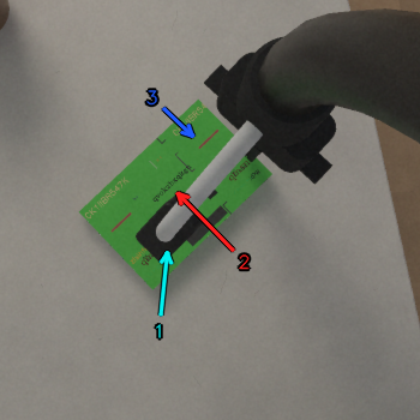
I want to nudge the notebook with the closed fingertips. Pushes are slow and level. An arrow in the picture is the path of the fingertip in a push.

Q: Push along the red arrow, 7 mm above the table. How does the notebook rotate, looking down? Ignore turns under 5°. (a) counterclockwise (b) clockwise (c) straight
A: c
